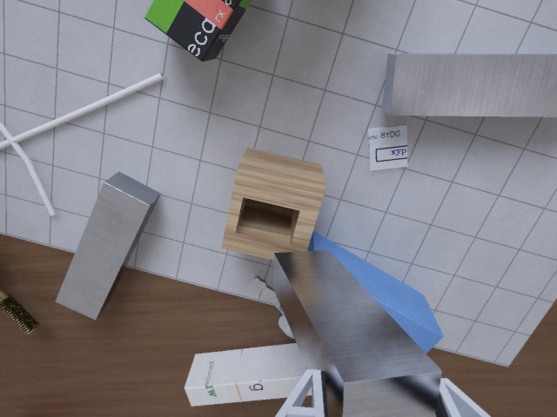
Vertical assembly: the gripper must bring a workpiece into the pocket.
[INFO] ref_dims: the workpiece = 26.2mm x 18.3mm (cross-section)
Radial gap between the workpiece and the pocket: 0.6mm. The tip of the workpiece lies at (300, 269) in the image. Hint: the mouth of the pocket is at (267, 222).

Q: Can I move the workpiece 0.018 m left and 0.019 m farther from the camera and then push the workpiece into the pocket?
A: No. That move goes the wrong way. Tilt the workpiece's tail end 14 deg left and 10 deg farther from the camera, pivoting on its tip. Roll it 12 deg clockwise, as seen from its tail end. Shift the workpiece 0.018 m left and 0.019 m closer to the camera. Then guide it straight in.
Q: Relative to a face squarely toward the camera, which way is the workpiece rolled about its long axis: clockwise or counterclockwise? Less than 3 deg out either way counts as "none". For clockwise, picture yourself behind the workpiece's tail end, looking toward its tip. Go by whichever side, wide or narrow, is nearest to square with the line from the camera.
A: clockwise
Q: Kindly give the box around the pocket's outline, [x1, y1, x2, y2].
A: [235, 197, 300, 246]
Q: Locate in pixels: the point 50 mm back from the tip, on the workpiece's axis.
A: (337, 325)
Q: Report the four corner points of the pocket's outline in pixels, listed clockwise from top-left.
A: (242, 197), (300, 210), (290, 246), (235, 233)
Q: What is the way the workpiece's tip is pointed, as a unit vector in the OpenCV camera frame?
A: [-0.19, -0.24, 0.95]
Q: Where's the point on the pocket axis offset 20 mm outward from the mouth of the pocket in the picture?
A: (263, 242)
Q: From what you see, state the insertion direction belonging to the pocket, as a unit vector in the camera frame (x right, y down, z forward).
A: [0.06, -0.40, 0.92]
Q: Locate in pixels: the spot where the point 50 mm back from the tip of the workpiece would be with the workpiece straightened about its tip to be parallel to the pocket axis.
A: (301, 345)
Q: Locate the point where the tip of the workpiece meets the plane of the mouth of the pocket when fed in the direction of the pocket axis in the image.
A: (300, 258)
